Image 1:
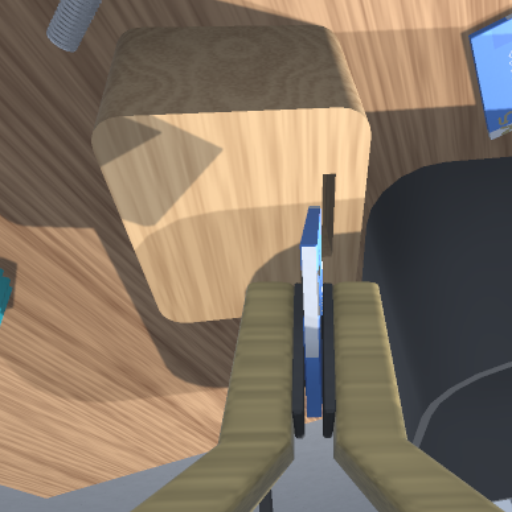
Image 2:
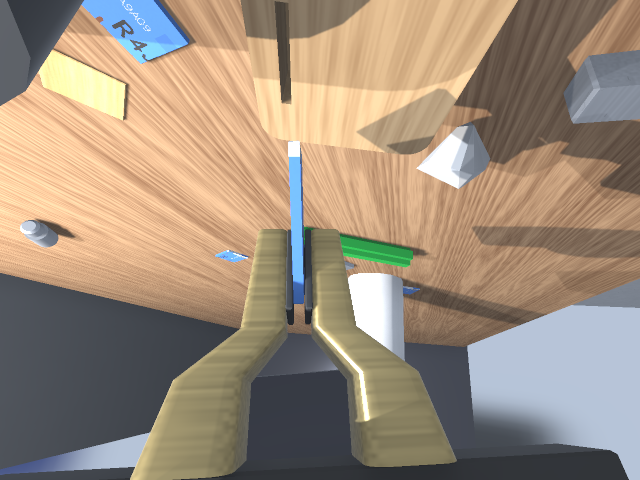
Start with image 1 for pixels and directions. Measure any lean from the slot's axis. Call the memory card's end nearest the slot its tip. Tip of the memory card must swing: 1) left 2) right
1
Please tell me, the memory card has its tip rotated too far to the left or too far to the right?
Too far to the right.
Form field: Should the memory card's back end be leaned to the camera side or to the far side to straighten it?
The back end should be leaned 33° to the far side.
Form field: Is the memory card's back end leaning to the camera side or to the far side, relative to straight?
The back end leans 33° to the camera side.
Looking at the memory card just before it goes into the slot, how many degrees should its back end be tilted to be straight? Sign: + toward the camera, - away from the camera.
-33°
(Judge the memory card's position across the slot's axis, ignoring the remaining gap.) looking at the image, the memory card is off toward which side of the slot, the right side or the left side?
the left side
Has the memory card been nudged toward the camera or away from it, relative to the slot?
Toward it
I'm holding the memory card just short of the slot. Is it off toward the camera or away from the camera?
It's off toward the camera.
